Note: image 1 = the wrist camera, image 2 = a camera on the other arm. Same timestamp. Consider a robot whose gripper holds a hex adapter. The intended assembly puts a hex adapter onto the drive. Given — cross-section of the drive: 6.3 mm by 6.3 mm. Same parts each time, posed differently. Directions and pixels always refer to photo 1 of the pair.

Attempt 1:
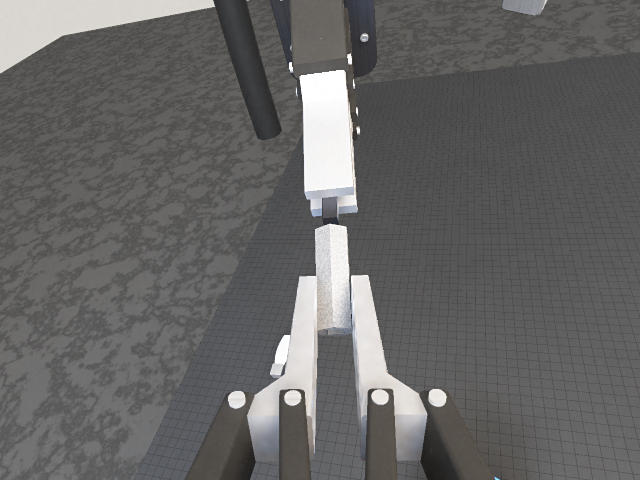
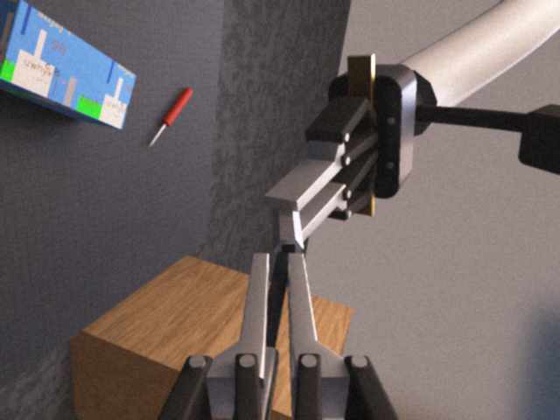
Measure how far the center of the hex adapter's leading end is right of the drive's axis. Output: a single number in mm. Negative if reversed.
0.3
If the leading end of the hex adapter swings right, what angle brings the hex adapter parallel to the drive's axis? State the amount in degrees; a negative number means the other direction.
1
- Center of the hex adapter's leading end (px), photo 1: (331, 231)

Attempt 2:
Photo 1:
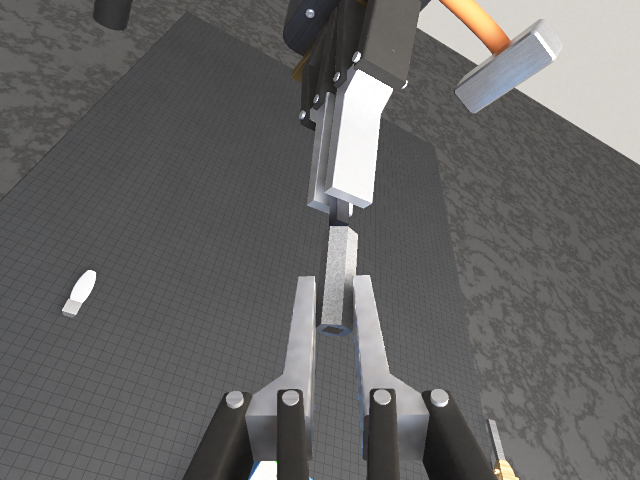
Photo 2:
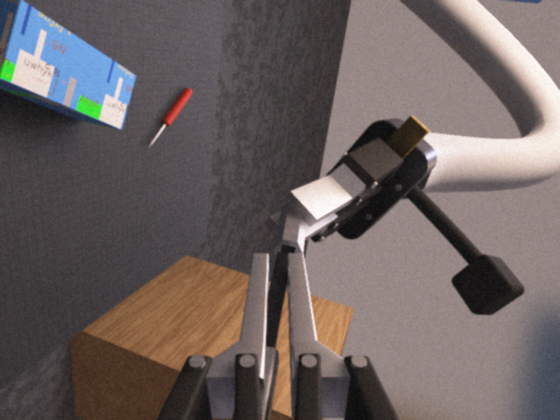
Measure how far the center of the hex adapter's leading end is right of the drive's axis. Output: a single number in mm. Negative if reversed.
0.7
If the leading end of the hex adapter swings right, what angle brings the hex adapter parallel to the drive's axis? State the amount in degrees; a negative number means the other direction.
-3
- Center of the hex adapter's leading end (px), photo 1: (340, 233)

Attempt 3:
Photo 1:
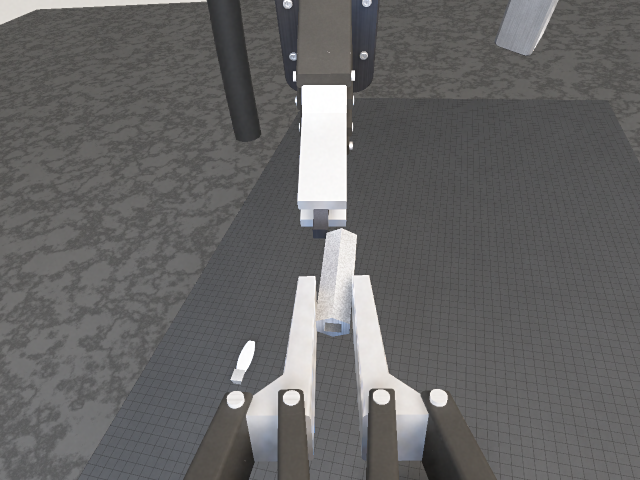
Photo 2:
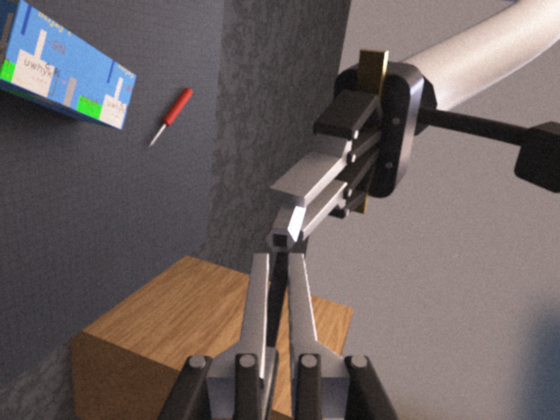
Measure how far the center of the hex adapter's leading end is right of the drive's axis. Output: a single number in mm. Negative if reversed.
9.0
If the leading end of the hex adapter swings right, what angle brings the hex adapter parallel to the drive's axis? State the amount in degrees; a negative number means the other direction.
-5
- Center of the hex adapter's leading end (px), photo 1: (341, 238)

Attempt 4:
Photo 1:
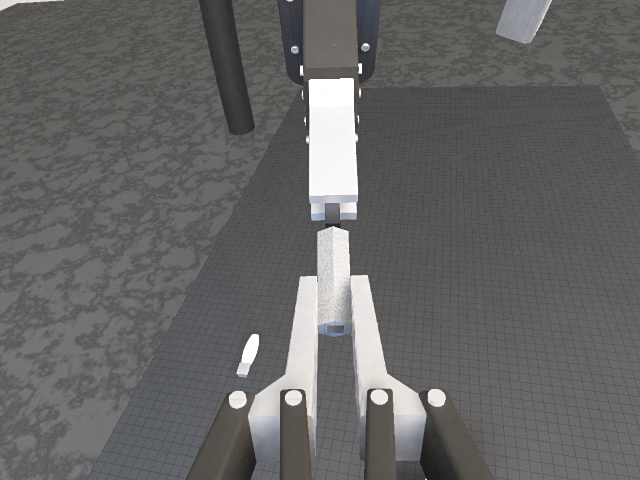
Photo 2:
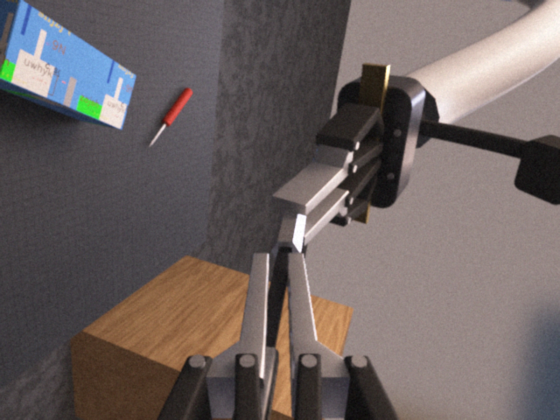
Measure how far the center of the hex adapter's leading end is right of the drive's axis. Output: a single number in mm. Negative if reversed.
0.0
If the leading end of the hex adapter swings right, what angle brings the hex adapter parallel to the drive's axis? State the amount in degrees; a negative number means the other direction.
0
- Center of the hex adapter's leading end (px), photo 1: (332, 236)

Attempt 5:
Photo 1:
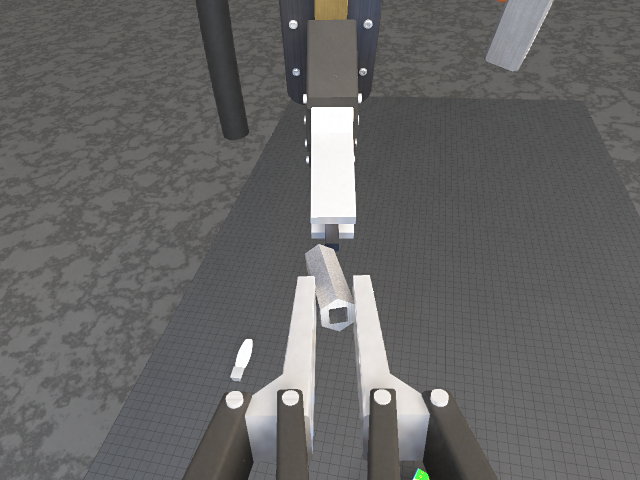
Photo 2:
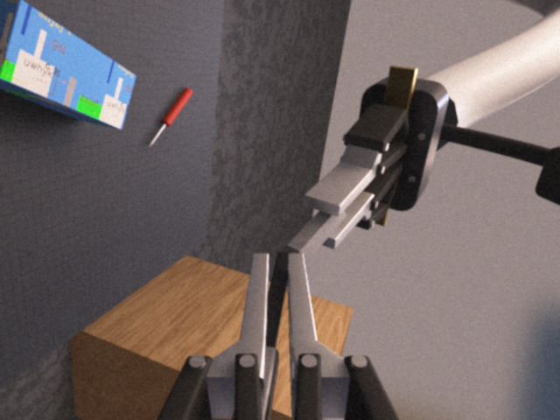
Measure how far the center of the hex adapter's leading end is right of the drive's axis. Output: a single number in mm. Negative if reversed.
-5.5
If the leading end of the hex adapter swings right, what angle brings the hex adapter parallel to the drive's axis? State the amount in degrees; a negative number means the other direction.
10
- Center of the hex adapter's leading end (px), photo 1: (319, 258)
